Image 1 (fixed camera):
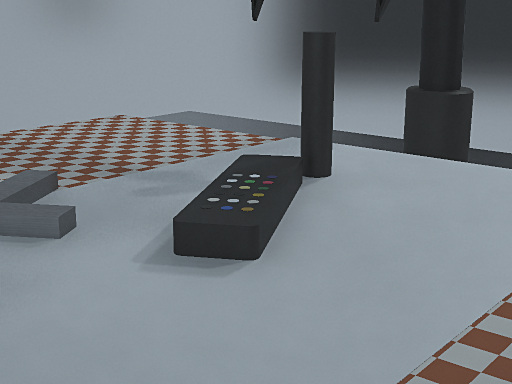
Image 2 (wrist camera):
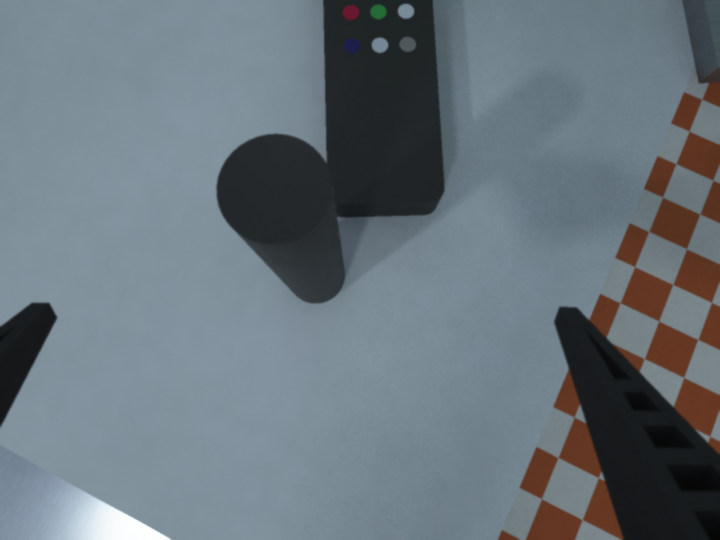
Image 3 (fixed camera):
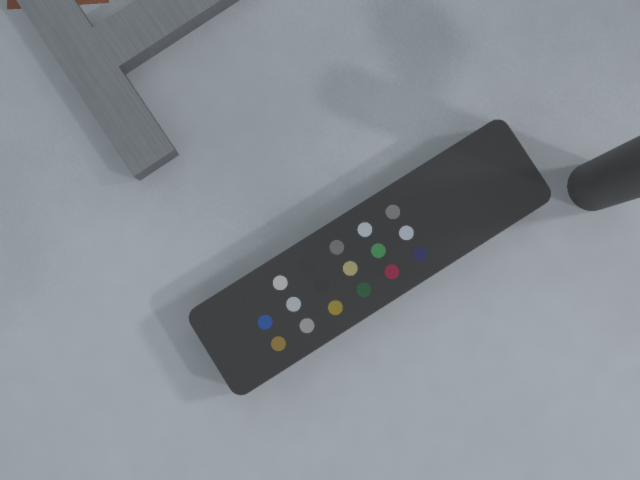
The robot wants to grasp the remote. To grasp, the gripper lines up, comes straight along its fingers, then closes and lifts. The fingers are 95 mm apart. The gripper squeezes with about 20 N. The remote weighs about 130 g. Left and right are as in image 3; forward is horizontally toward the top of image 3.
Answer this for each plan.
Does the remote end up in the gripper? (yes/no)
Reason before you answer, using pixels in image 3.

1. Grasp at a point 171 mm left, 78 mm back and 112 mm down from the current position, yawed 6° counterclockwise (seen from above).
Open fingertips: (238, 222) and (352, 378)
Their height above the table: 8 mm
Way in: clear.
The fingers overlap it by 21 mm from their tips.
Width at the pads: 49 mm
Once gripped, the pads press on it about 5° from head-on.
Weight: about 130 g
Center of mass: (369, 256)
The pads can hold that.
Answer: yes
